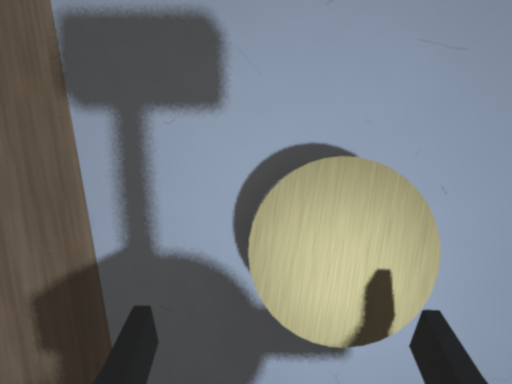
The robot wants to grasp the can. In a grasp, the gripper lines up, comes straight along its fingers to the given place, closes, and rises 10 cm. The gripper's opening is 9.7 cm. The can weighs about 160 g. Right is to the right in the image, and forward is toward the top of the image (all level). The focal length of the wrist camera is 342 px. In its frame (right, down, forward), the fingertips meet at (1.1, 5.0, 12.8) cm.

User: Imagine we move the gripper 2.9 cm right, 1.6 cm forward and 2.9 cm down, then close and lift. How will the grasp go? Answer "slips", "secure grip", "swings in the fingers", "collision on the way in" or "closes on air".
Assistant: secure grip

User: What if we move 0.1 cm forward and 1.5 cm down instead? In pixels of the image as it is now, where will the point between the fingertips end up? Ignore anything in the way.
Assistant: (282, 310)

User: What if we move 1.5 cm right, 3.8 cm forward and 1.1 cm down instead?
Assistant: (320, 222)

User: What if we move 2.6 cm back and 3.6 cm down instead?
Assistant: (279, 349)

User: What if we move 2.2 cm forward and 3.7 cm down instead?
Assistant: (278, 249)

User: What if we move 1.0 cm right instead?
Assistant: (312, 327)

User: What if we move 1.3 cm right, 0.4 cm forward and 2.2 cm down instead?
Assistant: (310, 297)

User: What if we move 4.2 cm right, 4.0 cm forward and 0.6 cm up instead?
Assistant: (405, 222)
